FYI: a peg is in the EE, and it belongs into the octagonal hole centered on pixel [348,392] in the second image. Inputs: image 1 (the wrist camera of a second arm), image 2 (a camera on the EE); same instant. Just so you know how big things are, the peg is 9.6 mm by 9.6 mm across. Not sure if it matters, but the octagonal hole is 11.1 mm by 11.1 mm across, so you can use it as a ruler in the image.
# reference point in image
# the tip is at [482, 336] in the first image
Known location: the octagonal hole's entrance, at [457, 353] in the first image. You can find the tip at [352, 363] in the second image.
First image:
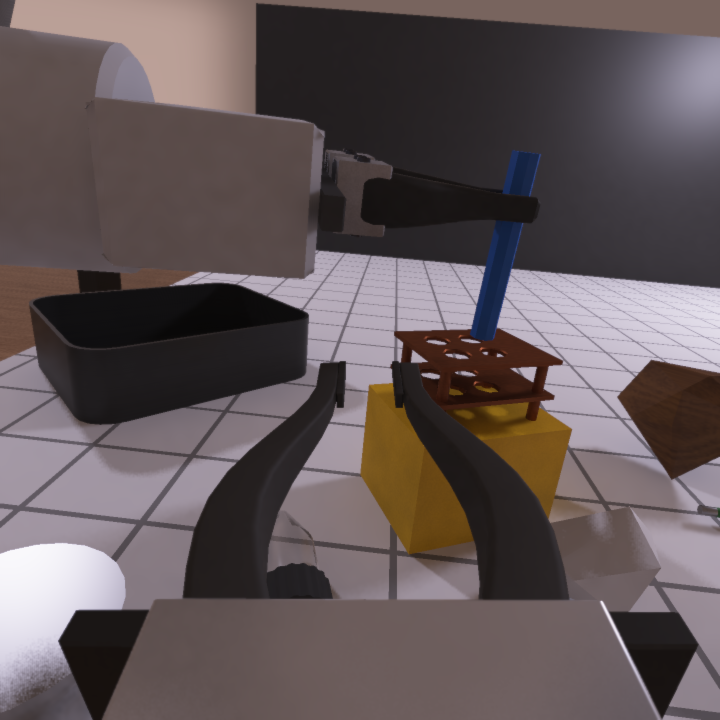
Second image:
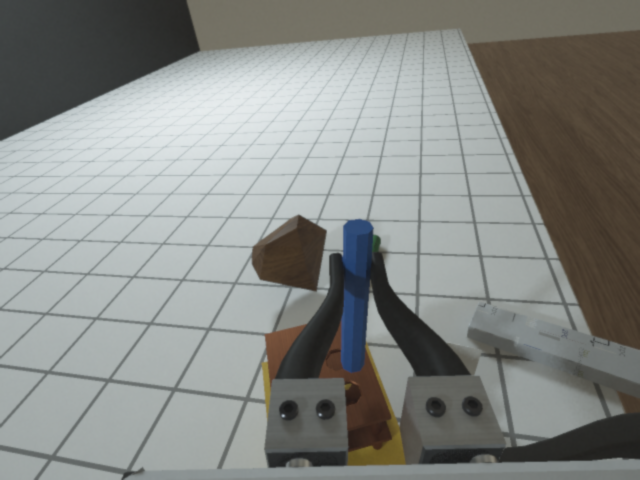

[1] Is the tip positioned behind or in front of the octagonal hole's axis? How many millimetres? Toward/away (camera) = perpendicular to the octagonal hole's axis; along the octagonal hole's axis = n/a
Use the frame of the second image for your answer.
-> 8 mm behind
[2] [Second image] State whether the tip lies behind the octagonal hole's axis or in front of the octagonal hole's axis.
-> Behind
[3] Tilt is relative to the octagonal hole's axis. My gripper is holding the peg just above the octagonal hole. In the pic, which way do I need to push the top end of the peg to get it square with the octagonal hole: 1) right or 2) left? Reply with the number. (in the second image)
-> 2
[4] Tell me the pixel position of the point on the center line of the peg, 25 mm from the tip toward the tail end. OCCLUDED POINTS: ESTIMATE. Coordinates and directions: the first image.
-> [495, 279]
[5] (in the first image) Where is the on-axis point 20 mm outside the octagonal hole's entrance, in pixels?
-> [464, 308]
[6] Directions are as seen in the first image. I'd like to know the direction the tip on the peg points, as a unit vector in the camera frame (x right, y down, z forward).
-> [-0.11, 0.89, 0.43]
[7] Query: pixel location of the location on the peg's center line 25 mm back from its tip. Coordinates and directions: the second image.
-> [354, 323]
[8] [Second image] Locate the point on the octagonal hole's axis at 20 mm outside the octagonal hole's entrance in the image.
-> [344, 364]
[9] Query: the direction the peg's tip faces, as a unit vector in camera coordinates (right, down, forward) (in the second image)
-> [0.01, 0.83, 0.56]
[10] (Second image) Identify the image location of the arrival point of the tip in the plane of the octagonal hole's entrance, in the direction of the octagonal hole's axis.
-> [354, 375]
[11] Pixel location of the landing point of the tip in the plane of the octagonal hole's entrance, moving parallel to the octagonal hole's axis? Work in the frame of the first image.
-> [478, 356]
